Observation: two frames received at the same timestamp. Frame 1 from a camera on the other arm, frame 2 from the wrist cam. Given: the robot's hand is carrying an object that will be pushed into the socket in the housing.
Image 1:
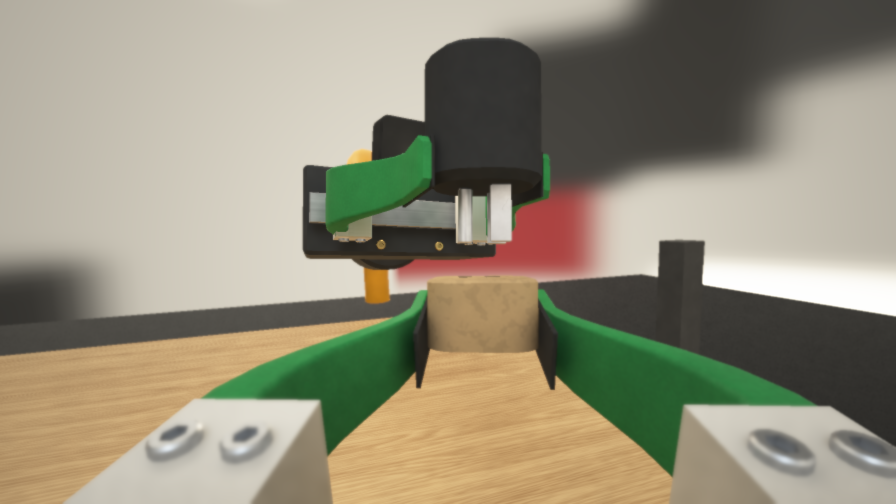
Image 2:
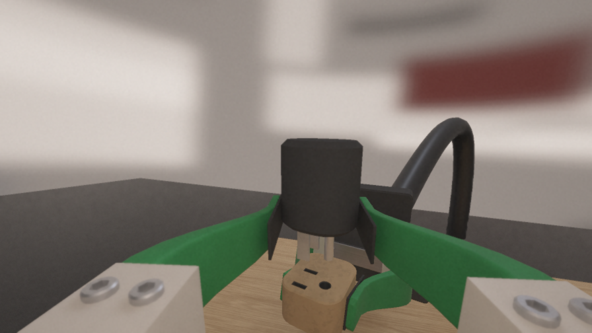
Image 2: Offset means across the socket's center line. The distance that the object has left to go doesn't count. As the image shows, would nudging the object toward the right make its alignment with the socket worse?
Yes

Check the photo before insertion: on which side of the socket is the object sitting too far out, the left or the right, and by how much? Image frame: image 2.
The right, 1.4 mm

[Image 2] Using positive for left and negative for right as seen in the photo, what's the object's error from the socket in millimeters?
-1.4 mm

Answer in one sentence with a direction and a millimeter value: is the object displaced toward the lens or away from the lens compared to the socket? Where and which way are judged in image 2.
It is displaced 4.5 mm away from the lens.

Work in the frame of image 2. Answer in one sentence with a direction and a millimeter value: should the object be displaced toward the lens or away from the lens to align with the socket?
It should be displaced 4.5 mm toward the lens.
